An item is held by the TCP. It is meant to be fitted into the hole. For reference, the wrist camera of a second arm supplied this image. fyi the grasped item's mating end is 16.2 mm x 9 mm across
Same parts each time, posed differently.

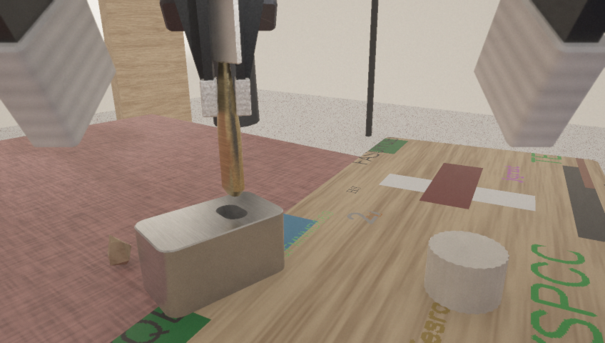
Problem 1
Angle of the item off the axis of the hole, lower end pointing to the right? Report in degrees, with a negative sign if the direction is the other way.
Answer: +0.5
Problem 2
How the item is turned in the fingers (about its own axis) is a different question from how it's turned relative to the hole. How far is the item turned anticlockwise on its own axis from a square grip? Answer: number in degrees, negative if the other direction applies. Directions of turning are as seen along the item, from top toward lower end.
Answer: +31.7
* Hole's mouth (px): (231, 211)
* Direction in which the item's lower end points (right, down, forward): [0.01, 0.94, 0.33]

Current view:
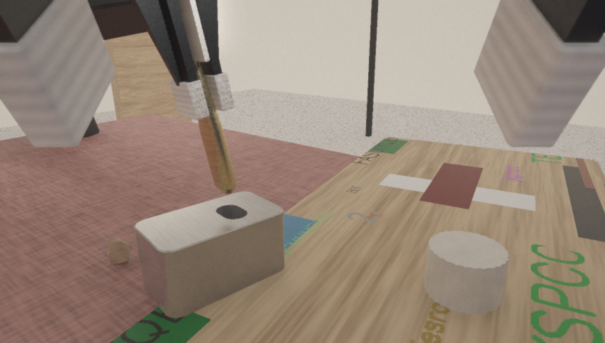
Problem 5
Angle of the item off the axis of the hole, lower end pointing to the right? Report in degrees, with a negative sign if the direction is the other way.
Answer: +9.5
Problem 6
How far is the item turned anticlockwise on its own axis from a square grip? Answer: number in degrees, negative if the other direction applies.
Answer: 0.0
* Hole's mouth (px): (231, 211)
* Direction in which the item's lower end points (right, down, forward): [0.16, 0.90, 0.40]

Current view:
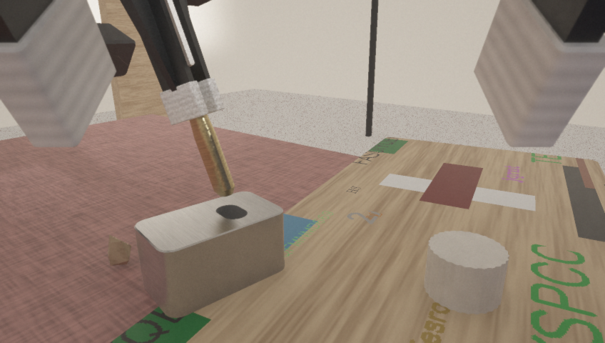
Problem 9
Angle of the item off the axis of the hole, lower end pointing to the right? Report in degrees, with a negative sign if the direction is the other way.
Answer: +15.5
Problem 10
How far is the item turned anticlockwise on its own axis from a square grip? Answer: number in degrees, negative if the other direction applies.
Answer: -27.9
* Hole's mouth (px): (231, 211)
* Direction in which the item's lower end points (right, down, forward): [0.30, 0.93, 0.20]

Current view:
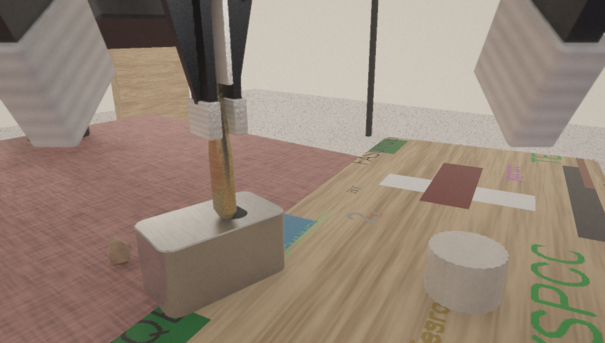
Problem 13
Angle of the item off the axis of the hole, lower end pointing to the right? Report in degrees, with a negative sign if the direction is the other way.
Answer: +0.3
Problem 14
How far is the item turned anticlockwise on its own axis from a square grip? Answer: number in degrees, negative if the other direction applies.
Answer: 0.0
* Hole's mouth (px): (231, 211)
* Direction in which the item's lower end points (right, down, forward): [0.01, 0.94, 0.33]

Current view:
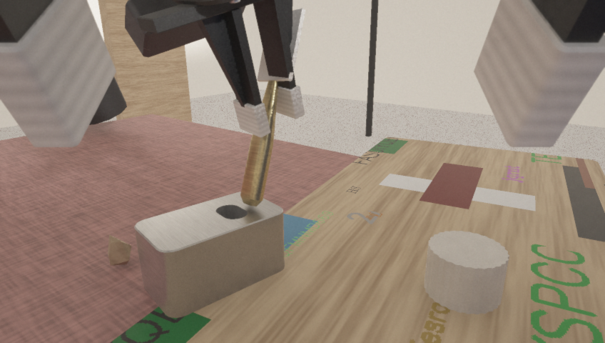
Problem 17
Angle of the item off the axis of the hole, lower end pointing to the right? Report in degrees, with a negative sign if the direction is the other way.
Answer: -14.0
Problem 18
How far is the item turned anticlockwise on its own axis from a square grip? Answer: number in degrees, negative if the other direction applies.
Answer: +3.7
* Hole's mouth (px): (231, 211)
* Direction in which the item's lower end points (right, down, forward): [-0.19, 0.98, 0.03]

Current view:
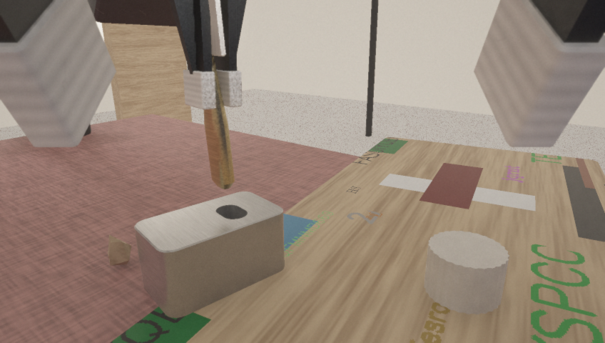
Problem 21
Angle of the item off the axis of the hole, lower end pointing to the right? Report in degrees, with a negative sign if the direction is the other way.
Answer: +2.6
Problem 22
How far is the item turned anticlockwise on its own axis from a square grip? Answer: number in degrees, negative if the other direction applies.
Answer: +3.0
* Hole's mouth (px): (231, 211)
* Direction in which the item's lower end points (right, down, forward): [0.04, 0.93, 0.37]

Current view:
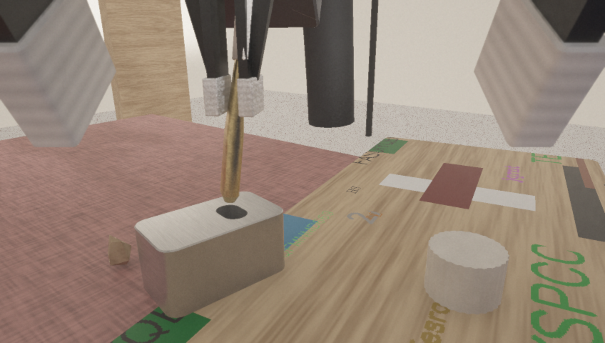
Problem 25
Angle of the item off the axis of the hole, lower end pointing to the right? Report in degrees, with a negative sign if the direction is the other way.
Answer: -7.8
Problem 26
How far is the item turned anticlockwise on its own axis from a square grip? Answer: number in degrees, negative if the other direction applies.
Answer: +28.8
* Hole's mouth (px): (231, 211)
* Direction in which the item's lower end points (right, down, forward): [-0.11, 0.97, 0.23]
